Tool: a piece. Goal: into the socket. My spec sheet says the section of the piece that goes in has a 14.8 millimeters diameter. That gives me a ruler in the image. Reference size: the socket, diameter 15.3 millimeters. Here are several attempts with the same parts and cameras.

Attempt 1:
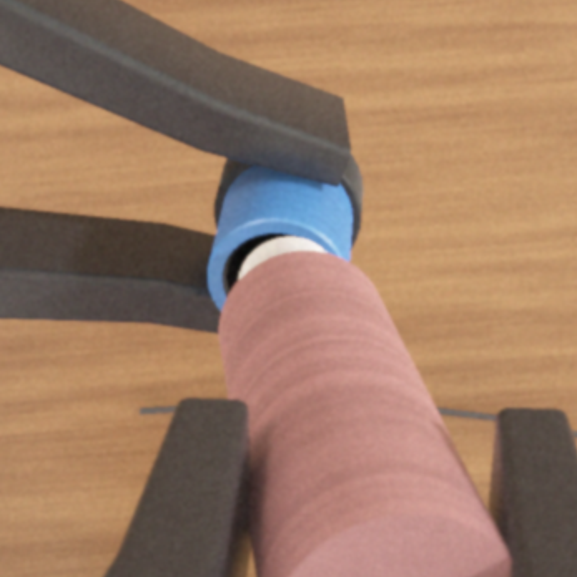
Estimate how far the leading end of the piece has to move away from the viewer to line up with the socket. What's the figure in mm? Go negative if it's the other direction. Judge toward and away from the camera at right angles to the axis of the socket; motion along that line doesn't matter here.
1.1

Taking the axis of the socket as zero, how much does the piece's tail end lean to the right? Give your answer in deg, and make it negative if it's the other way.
8.4

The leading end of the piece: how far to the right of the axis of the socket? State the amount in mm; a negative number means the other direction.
1.6
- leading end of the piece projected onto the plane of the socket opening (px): [289, 276]

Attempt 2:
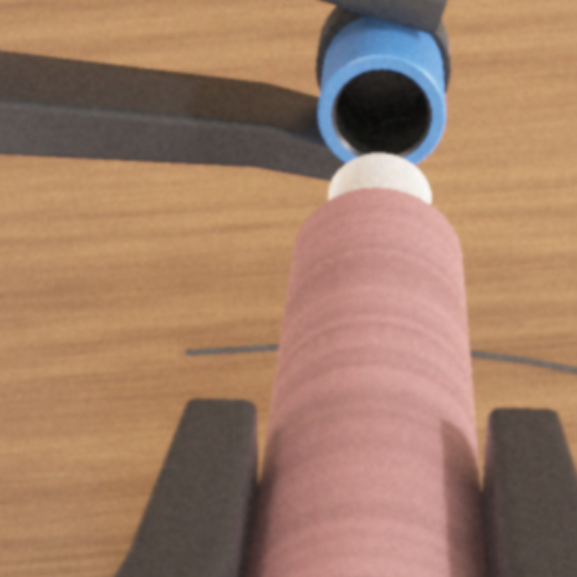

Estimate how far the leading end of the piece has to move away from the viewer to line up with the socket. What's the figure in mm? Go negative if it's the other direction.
0.0

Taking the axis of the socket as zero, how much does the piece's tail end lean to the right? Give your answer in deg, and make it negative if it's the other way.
0.0

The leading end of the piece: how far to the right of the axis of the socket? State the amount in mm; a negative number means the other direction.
0.0
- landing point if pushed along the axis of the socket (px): [381, 116]
